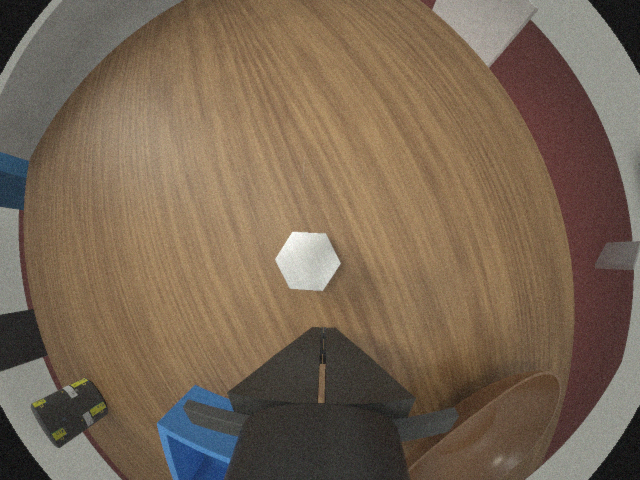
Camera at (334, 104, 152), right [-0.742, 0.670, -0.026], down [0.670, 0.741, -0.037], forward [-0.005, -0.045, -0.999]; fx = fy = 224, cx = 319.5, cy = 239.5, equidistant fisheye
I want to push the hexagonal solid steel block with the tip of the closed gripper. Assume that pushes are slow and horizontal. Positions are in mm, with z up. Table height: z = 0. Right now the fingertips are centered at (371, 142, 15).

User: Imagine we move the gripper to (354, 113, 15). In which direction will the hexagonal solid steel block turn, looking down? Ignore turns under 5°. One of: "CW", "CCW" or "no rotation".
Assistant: no rotation

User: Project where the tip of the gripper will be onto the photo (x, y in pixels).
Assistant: (312, 280)

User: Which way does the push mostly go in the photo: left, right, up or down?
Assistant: up

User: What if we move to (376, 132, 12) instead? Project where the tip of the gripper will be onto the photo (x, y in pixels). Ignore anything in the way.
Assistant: (306, 323)
